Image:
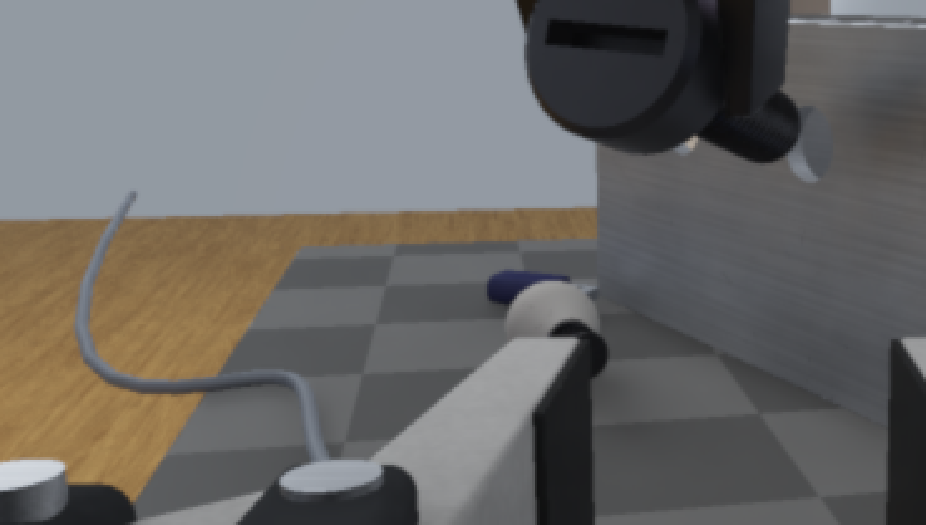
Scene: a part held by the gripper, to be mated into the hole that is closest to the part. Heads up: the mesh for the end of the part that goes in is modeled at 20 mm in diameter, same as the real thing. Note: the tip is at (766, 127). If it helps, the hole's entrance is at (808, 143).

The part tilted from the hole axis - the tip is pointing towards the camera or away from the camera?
away
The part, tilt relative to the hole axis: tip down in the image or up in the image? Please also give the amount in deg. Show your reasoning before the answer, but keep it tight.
Tip at (766, 127)
50 mm back along its center line: (681, 80)
If it were straight, that would be at (592, 136)
The difference has a component of 48.6 px up in the image
At about 4.55 px/mm, that's 48.6 / 4.55 = 10.7 mm
Its tail end leans asin(10.7 / 50) = 12° that way, so its tip points down in the image
Answer: 12° down
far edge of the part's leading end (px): (734, 124)
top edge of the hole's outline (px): (806, 105)
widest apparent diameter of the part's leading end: 71 px
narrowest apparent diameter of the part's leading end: 64 px
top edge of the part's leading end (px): (767, 92)
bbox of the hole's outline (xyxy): [785, 105, 833, 182]
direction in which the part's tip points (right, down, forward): [0.39, 0.06, 0.92]
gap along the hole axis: 14.0 mm
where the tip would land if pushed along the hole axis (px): (809, 124)
